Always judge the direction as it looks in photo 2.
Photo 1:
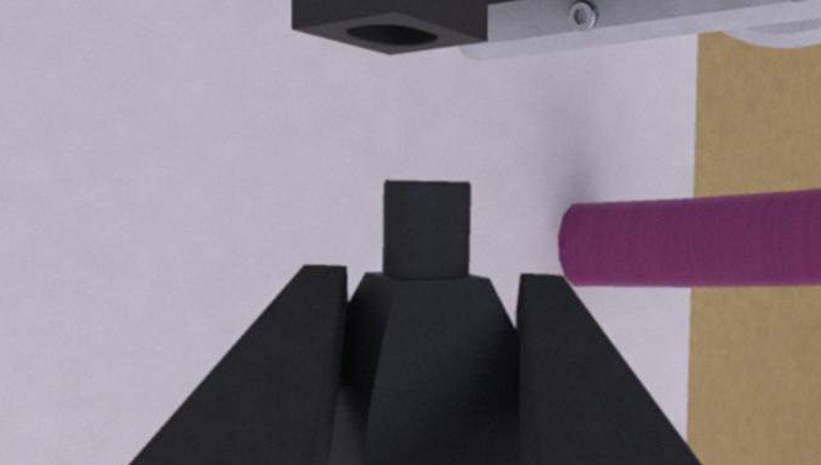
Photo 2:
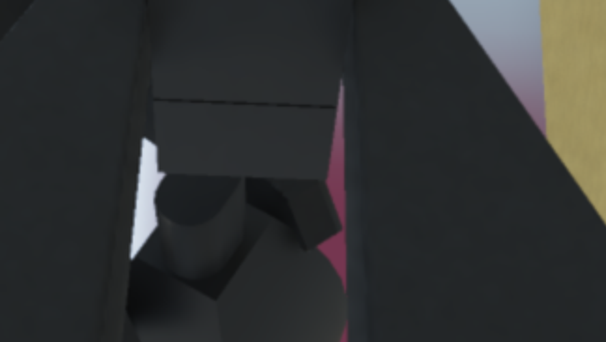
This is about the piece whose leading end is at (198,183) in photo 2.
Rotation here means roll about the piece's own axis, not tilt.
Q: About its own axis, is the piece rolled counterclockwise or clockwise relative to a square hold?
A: counterclockwise
